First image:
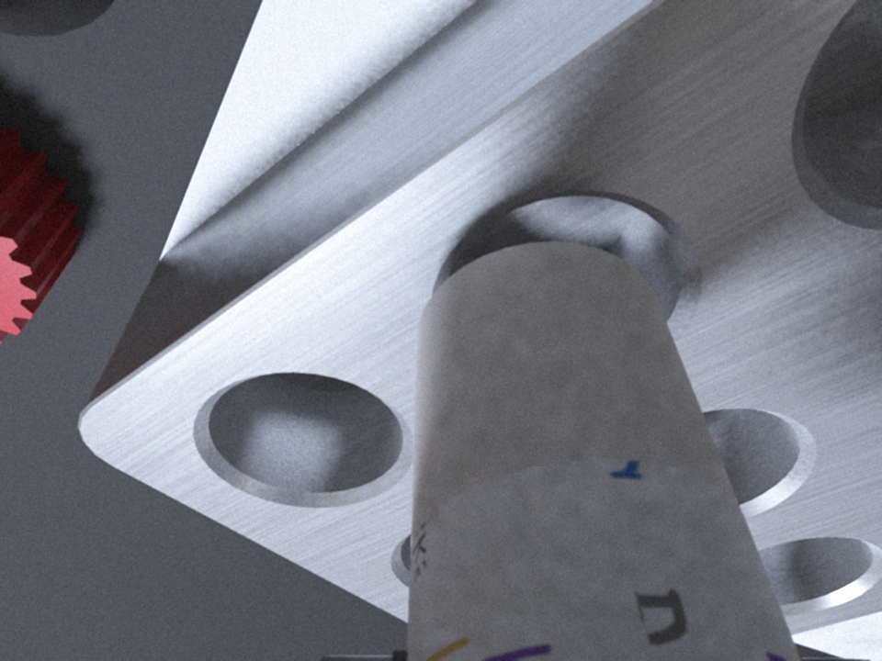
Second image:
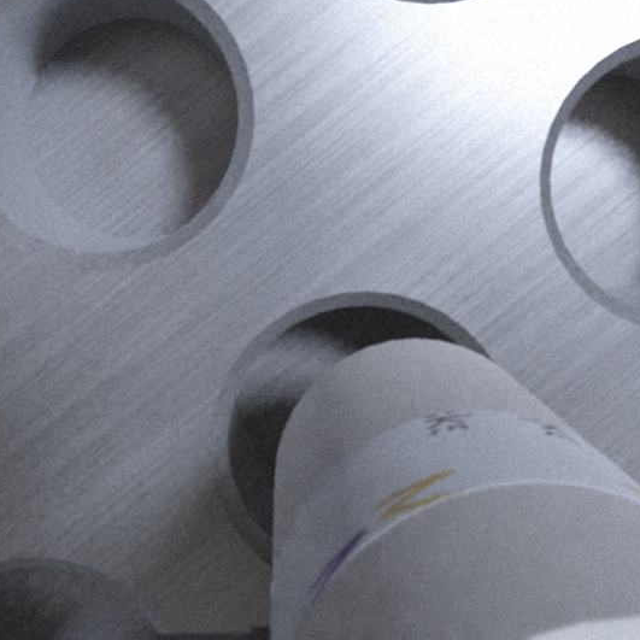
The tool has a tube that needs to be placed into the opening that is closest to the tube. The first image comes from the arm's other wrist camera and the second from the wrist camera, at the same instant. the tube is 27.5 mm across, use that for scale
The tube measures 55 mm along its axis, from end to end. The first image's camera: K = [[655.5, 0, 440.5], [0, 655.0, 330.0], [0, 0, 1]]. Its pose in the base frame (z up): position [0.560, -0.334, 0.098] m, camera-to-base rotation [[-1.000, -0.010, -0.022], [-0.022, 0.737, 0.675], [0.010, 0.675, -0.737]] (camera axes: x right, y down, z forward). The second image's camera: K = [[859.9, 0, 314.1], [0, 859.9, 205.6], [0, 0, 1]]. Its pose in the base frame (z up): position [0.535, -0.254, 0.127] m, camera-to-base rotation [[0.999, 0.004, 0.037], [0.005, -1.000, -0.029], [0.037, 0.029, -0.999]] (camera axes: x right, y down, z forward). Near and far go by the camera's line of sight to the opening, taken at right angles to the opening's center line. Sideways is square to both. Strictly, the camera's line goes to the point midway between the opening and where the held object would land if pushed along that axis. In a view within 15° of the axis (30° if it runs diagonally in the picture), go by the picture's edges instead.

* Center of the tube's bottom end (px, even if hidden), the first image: (536, 335)
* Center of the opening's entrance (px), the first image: (564, 307)
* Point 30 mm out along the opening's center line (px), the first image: (614, 527)
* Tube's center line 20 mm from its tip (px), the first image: (561, 484)
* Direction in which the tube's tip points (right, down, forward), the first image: [-0.01, -0.68, 0.74]
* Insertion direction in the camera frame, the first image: [-0.01, -0.68, 0.74]
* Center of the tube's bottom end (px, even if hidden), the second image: (413, 474)
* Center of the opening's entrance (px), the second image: (364, 444)
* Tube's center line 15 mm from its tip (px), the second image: (440, 536)
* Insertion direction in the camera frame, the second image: [-0.04, -0.03, 1.00]
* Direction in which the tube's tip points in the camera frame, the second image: [-0.04, -0.03, 1.00]
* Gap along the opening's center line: 6.2 mm
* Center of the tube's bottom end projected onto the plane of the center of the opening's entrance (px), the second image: (404, 454)
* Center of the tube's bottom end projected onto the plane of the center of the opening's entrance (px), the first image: (530, 300)

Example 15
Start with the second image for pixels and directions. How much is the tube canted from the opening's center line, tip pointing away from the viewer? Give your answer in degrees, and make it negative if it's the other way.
0

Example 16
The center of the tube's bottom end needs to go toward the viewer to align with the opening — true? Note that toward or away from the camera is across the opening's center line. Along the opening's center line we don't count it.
Yes
